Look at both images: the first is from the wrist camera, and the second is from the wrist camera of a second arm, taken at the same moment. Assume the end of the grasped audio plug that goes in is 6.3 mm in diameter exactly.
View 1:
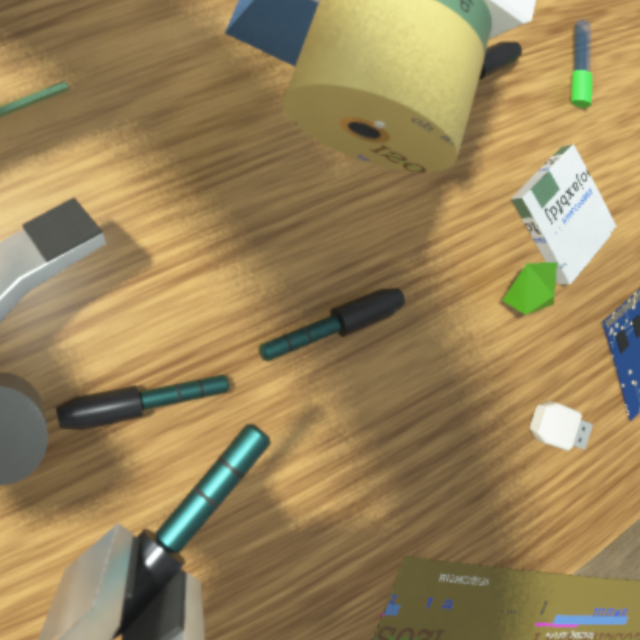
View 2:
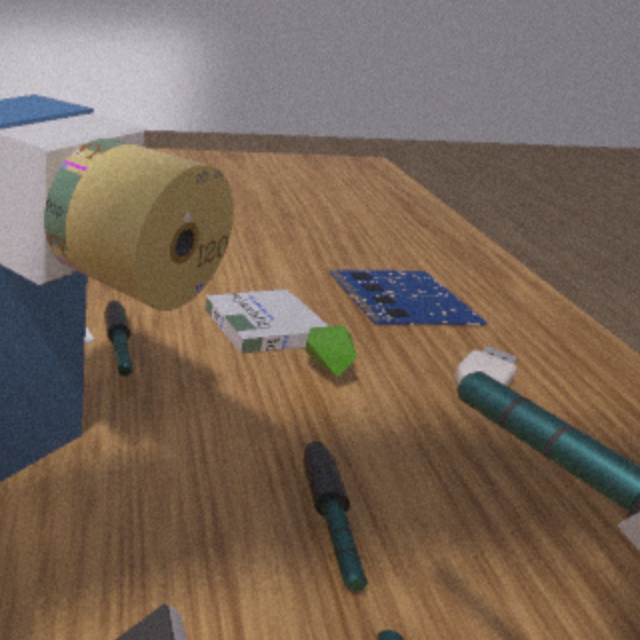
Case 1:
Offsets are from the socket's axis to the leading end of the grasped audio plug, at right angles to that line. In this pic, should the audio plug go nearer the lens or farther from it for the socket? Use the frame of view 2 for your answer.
Nearer

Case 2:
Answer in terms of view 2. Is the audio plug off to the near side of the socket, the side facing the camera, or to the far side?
far

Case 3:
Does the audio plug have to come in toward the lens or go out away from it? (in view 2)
in

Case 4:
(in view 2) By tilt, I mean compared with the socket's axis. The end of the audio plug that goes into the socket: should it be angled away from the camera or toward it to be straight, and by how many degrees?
Toward the camera, 18°

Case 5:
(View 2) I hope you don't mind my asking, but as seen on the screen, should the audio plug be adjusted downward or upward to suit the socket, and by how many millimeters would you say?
Upward, 4.9 mm

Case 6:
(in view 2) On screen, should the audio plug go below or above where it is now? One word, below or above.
above

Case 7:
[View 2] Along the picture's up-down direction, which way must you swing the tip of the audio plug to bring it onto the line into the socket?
Downward
